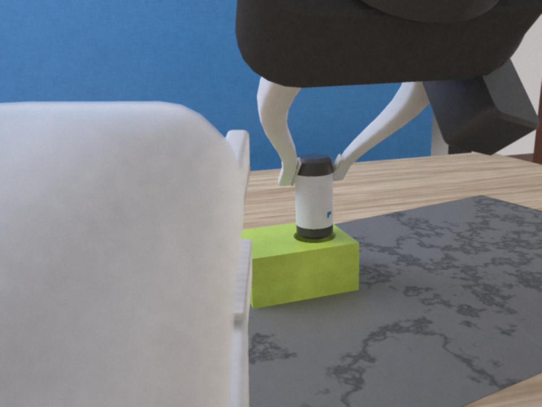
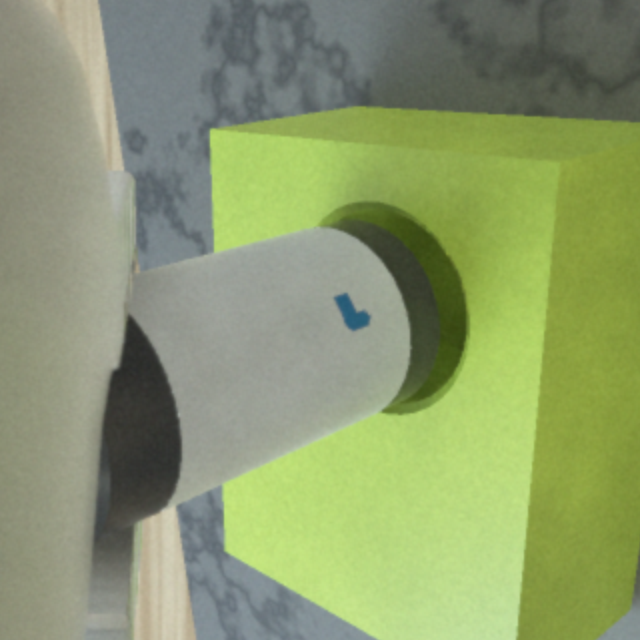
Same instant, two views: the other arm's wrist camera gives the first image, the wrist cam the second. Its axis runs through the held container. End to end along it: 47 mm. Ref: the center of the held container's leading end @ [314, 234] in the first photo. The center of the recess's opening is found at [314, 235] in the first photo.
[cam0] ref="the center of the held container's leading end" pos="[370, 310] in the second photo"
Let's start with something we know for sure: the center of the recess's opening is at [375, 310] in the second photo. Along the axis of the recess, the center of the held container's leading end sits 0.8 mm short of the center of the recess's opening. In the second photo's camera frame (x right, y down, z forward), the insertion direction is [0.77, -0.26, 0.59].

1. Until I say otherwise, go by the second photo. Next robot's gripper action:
It's lined up and straight, so push it straight in.
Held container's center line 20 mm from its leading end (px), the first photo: [314, 201]
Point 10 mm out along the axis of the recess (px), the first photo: [314, 219]
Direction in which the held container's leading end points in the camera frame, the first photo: [0.04, 0.96, 0.27]
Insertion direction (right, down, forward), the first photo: [0.04, 0.96, 0.27]
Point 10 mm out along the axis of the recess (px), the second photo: [316, 331]
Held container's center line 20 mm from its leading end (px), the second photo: [243, 355]
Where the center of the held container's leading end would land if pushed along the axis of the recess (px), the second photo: [375, 309]
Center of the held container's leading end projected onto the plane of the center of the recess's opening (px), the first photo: [314, 235]
